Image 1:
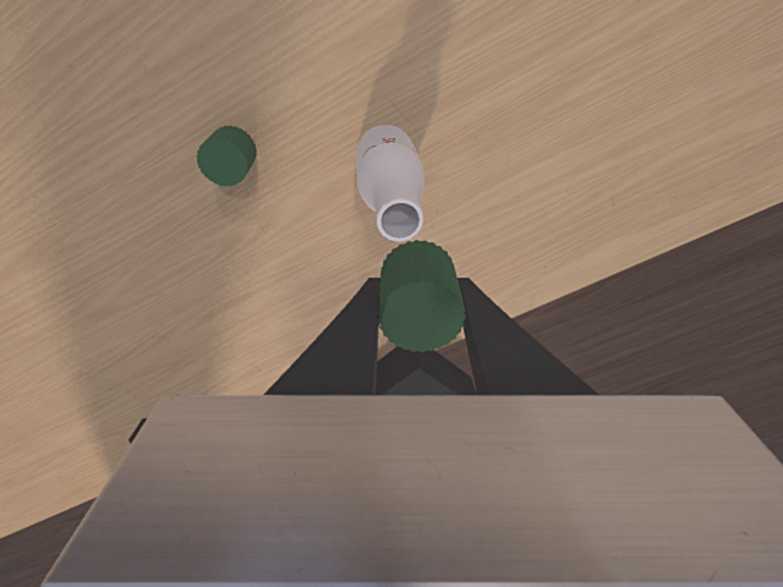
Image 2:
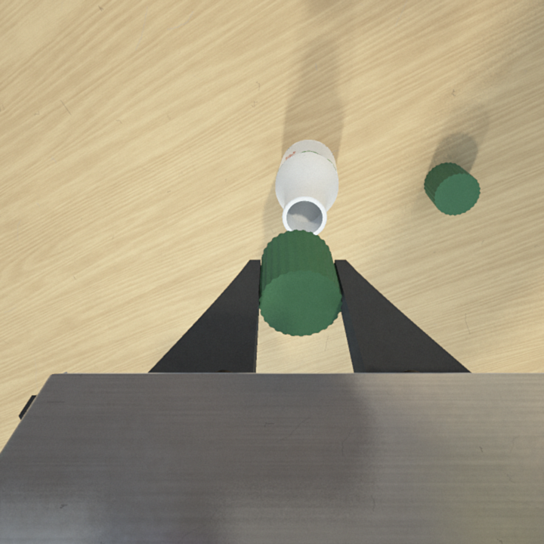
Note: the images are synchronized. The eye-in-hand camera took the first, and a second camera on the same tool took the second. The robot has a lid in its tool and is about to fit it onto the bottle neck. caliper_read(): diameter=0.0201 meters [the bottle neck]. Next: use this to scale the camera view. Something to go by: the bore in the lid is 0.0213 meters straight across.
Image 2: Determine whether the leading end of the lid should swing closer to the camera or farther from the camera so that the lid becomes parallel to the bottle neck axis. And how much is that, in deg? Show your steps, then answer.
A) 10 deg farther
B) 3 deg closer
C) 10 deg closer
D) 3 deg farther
If it were straight, the lid would be seen about 28° from end-on
It's seen about 31° from end-on
Its back end leans 31 - 28 = 3° farther from the camera, so its leading end points closer to the camera
Answer: D

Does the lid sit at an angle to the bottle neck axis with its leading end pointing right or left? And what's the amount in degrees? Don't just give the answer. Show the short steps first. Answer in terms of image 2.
Leading end at [296, 261]
20 mm back along its center line: [299, 293]
If it were straight, that would be at [293, 290]
The difference has a component of 6.0 px right
At about 3.18 px/mm, that's 6.0 / 3.18 = 1.9 mm
Its back end leans asin(1.9 / 20) = 5° that way, so its leading end points left
Answer: 5 deg left

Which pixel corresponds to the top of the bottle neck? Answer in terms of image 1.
[400, 221]

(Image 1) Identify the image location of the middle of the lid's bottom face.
[417, 273]

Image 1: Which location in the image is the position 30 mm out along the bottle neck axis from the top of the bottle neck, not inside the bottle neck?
[408, 257]

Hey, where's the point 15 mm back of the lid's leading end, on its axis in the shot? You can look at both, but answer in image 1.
[419, 297]

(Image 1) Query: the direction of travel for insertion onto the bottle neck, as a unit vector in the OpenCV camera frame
[-0.09, -0.59, 0.80]

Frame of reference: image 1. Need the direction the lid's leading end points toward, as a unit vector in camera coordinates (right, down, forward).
[0.00, -0.55, 0.84]

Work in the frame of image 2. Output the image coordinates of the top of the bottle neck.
[304, 218]

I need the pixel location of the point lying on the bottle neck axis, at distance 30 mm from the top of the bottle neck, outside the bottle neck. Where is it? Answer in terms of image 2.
[302, 247]

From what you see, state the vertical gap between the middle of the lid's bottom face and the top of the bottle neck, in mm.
41.0

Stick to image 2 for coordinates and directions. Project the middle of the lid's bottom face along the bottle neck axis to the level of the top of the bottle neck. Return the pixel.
[300, 218]

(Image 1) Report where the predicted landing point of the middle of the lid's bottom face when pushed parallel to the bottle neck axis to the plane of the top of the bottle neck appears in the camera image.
[404, 220]
